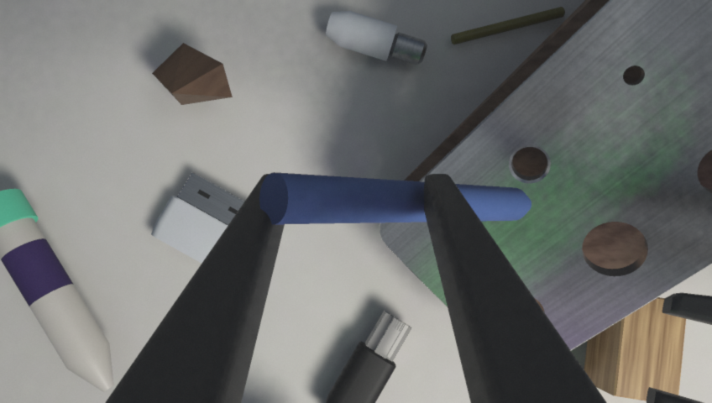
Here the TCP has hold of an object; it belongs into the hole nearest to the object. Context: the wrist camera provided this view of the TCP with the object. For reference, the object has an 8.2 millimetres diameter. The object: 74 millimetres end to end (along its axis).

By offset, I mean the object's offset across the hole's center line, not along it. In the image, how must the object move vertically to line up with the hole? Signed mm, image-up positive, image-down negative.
+4.8 mm
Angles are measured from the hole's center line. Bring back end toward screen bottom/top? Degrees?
Toward screen bottom, 13.4°
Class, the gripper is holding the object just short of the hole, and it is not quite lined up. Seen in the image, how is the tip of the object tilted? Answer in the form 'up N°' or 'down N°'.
down 13.4°
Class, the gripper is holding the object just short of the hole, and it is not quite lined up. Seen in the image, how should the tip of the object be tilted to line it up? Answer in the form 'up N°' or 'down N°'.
up 13.4°
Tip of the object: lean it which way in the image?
Left
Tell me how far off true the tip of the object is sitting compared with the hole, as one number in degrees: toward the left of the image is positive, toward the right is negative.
-29.6°
